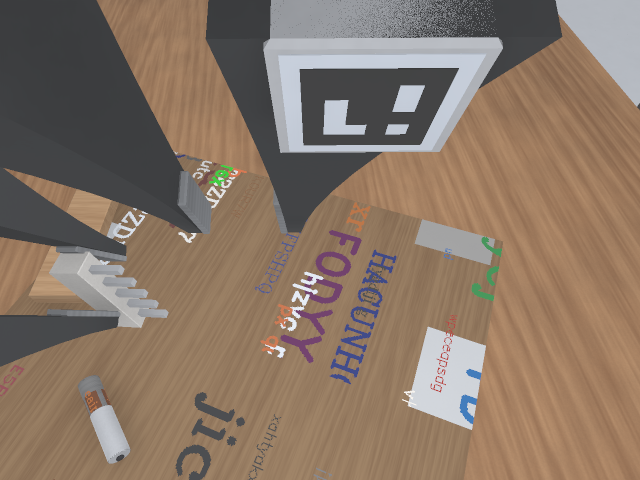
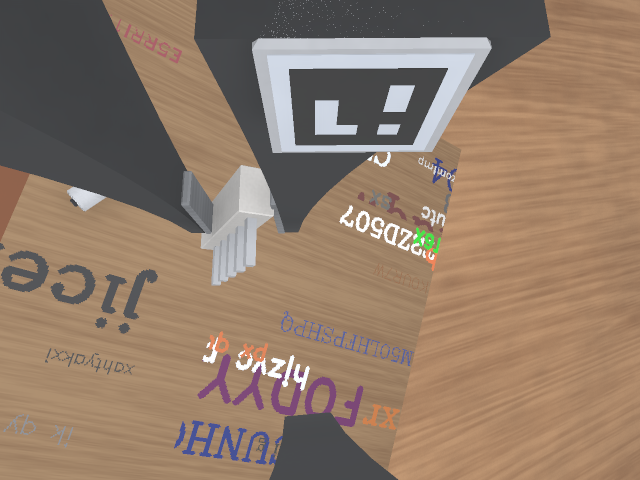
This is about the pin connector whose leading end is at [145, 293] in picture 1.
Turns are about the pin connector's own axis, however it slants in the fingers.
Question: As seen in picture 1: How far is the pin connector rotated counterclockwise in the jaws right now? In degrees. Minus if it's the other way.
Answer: -27
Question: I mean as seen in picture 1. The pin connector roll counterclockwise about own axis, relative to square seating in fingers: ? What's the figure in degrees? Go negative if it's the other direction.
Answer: -27
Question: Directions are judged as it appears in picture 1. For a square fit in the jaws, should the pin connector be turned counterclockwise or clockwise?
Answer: counterclockwise
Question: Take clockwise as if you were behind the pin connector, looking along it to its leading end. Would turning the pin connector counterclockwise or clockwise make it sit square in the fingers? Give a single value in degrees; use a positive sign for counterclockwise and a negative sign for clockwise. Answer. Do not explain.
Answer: -27
